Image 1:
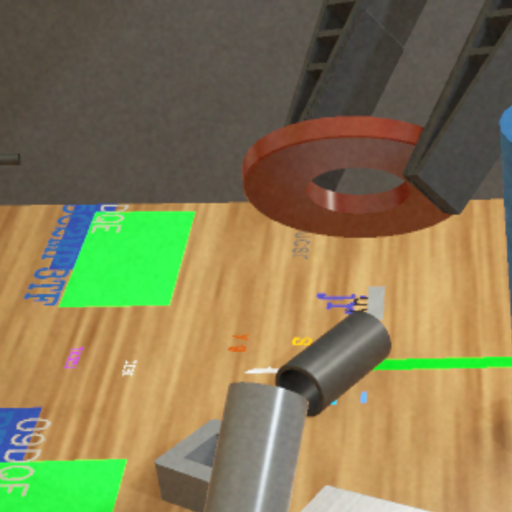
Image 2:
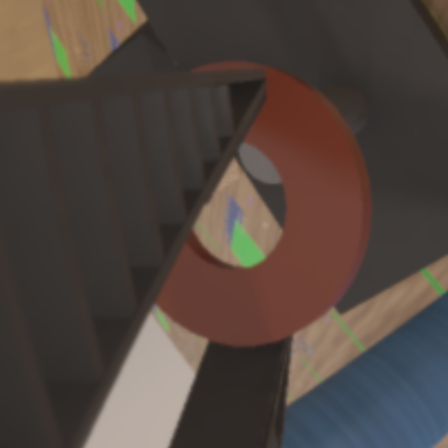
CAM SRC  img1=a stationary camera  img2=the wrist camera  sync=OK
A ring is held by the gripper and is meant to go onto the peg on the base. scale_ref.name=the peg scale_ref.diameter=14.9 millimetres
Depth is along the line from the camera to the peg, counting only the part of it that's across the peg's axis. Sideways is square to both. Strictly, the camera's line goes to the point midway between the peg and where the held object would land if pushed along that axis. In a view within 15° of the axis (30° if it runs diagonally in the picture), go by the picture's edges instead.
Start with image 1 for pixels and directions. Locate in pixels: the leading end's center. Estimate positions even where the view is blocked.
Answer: (358, 191)
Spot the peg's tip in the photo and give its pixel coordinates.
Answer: (268, 394)
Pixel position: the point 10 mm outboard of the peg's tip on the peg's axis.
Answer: (278, 343)
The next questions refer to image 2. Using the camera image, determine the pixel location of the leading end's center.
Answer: (240, 203)
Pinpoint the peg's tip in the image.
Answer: (270, 150)
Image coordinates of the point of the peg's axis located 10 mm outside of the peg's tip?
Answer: (253, 159)
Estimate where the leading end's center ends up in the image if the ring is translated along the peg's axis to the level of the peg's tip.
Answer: (324, 147)
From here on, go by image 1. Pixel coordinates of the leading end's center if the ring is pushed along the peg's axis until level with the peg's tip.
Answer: (316, 414)
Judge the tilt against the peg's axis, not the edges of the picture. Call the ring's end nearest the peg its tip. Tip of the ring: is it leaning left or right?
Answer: Right.
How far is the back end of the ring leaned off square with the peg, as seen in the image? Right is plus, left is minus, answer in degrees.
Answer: -11.5°
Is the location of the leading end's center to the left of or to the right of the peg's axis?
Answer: right
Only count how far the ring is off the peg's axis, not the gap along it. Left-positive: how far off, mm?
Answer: -9 mm
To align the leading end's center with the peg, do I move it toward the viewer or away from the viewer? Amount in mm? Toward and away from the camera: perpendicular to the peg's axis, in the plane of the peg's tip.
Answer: toward, 8 mm
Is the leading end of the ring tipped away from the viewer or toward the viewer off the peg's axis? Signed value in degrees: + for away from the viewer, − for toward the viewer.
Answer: -5.3
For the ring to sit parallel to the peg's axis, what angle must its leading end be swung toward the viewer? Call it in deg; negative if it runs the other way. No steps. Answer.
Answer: -5.3
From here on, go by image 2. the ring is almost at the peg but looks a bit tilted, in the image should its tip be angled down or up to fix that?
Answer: its tip should be angled up.
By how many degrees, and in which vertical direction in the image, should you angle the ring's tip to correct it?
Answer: 12.6° up
